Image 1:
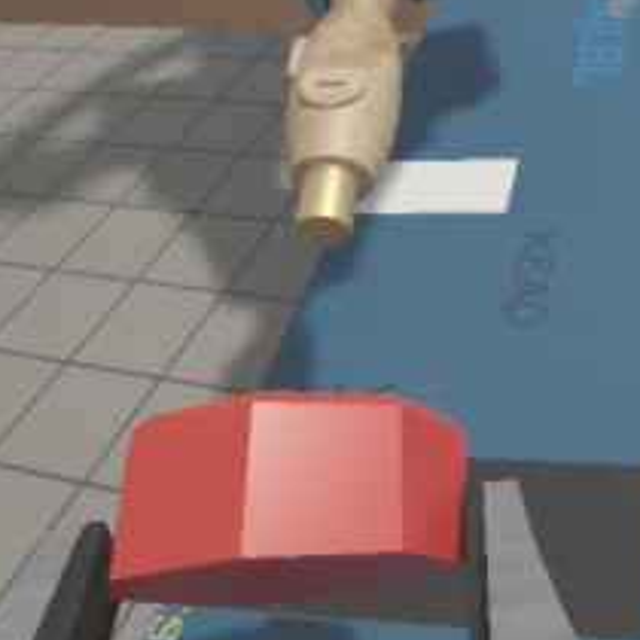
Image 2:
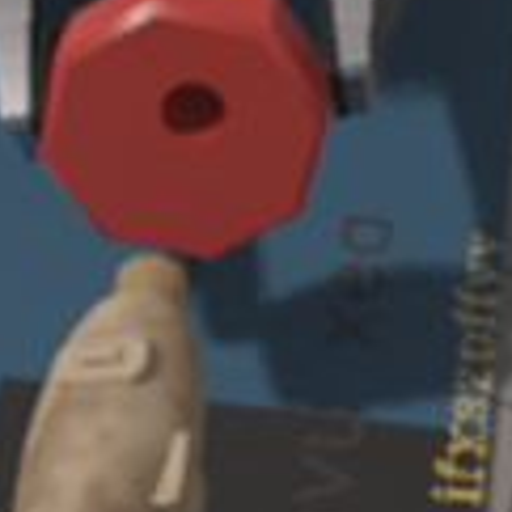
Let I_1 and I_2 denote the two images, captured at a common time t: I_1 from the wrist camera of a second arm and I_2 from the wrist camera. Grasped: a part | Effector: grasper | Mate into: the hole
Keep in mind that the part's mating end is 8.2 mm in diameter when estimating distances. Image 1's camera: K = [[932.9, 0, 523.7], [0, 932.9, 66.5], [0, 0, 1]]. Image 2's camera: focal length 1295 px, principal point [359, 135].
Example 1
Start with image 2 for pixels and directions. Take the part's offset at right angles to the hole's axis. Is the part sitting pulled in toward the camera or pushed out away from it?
Pushed out away from the camera, 8.7 mm.

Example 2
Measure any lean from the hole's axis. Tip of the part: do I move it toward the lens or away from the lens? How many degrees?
Away from the lens, 11°
